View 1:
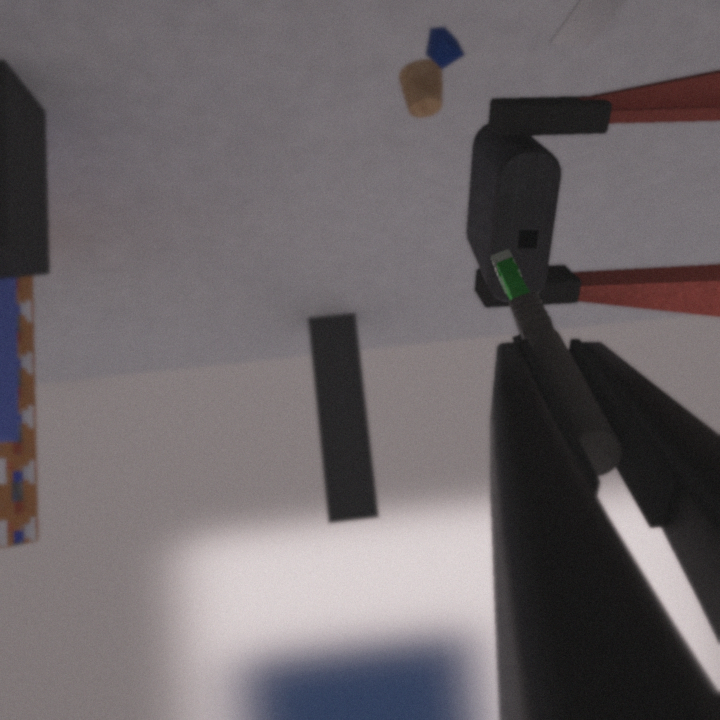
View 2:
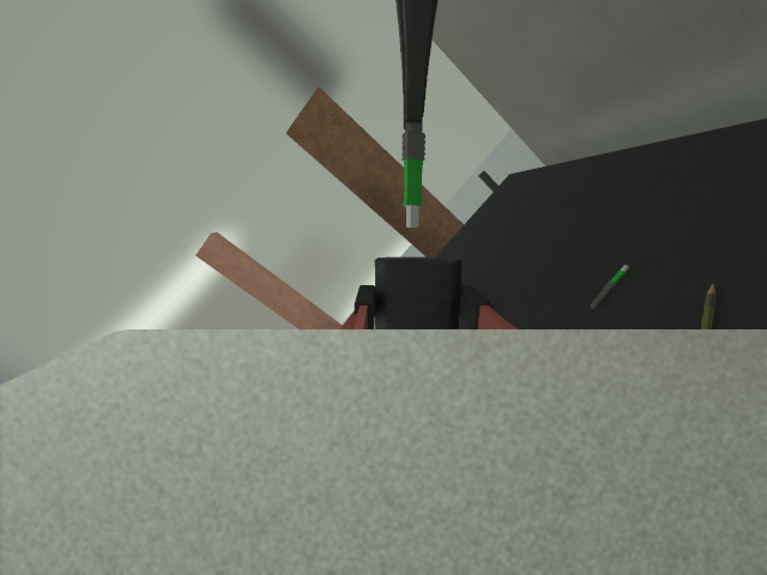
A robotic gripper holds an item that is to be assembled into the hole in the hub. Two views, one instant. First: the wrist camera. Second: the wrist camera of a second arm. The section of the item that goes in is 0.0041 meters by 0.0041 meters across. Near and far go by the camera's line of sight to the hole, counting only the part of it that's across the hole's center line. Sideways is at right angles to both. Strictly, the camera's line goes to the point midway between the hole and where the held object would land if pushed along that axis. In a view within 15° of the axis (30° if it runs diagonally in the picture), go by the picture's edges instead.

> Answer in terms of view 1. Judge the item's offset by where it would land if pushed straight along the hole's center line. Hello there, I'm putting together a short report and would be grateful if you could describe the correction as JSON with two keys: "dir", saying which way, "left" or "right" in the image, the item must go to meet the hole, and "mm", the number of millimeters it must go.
{"dir": "right", "mm": 7}

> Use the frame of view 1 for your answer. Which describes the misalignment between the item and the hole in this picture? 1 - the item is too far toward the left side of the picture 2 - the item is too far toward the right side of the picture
1

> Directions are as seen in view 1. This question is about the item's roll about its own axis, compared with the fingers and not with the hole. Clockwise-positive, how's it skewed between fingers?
-23°

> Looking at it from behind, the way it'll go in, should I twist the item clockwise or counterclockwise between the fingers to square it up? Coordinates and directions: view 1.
clockwise

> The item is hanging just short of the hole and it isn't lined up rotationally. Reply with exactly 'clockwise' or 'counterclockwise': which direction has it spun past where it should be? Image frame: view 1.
counterclockwise

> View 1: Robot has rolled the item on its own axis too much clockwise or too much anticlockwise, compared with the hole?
anticlockwise
